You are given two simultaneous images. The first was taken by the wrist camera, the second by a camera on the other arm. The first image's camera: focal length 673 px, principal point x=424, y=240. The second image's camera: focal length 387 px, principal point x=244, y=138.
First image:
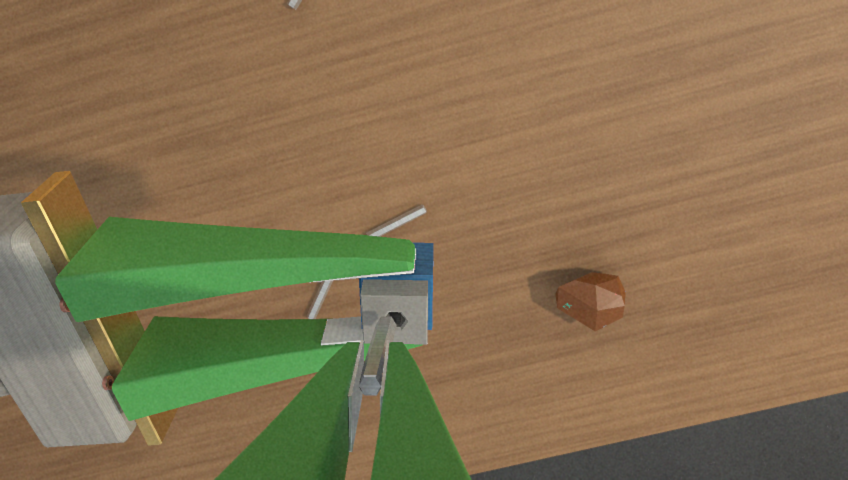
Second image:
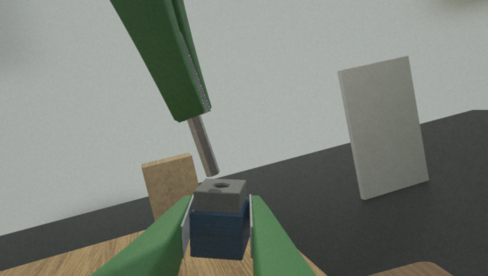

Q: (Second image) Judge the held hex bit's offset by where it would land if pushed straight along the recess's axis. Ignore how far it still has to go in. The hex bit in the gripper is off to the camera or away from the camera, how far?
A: To the camera, 1 mm.

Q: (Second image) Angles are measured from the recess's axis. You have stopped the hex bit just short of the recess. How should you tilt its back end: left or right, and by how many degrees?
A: Right, 18.2°

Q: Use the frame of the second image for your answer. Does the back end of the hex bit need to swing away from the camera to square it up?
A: No

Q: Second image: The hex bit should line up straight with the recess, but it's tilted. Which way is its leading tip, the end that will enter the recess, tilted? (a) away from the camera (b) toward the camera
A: b
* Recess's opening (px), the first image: x=394, y=321
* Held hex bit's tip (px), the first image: x=386, y=324
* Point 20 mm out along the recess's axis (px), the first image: x=390, y=365
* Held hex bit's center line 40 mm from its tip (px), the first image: x=370, y=384
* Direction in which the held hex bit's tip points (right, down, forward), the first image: [0.04, -0.24, 0.97]
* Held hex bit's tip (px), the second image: x=213, y=174
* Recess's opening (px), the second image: x=221, y=185
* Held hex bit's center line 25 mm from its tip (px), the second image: x=194, y=119
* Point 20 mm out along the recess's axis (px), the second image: x=220, y=140
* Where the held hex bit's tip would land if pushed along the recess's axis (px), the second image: x=213, y=186
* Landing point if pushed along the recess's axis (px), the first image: x=387, y=313
